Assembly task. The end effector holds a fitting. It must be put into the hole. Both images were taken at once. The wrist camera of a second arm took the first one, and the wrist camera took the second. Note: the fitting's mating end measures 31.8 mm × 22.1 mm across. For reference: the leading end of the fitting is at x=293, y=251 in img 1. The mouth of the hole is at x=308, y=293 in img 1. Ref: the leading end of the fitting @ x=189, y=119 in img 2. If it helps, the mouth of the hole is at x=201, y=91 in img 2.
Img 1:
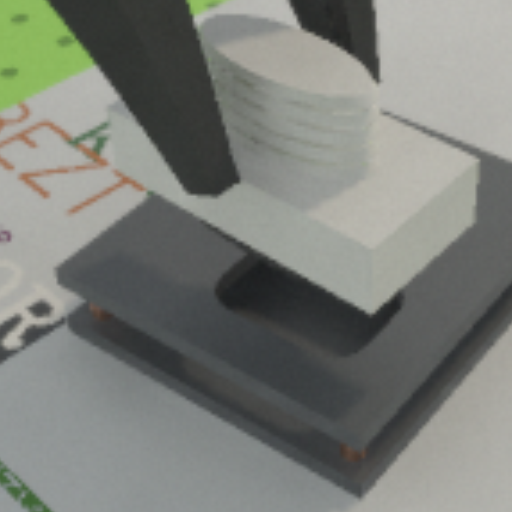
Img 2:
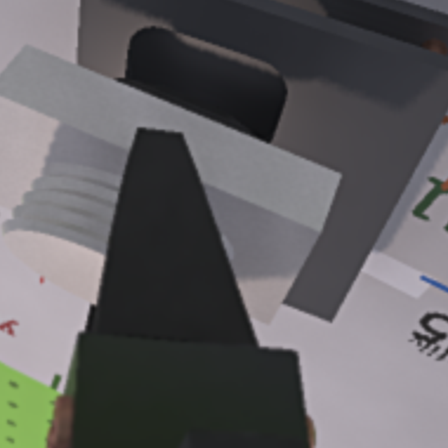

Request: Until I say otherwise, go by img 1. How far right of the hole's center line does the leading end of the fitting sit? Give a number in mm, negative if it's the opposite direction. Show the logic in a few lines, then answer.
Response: Leading end at x=293, y=251, hole at x=308, y=293
Gap along the axis ≈ 11.7 mm
Pushed straight in, it lands at x=296, y=298
Its miss has a component of 12.6 px left
Scale that way ≈ 5.32 px/mm
Offset = 12.6 / 5.32 = 2.4 mm
Answer: -2.4
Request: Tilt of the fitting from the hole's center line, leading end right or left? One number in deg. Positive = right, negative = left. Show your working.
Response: Leading end at x=293, y=251
30 mm back along its center line: x=287, y=115
If it were straight, that would be at x=284, y=115
The difference has a component of 3.1 px right
At about 6.06 px/mm, that's 3.1 / 6.06 = 0.5 mm
Its back end leans asin(0.5 / 30) = 1° that way, so its leading end points left
Answer: -1
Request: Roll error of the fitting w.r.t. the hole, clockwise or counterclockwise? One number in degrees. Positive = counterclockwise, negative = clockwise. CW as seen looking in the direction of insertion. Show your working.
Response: Across its leading end, its midline runs from x=260, y=233 to x=327, y=270
Matched to the hole, that would run from x=258, y=234 to x=329, y=269
So it's rolled about 3° clockwise
Answer: -3
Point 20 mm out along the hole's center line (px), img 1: x=304, y=211
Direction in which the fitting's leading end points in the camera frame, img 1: [-0.01, 0.76, 0.65]
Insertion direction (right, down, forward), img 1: [0.01, 0.76, 0.65]
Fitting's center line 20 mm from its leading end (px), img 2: x=149, y=188
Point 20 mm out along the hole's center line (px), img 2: x=167, y=154
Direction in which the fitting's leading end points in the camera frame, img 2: [0.39, -0.69, 0.61]
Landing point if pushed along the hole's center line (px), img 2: x=208, y=84
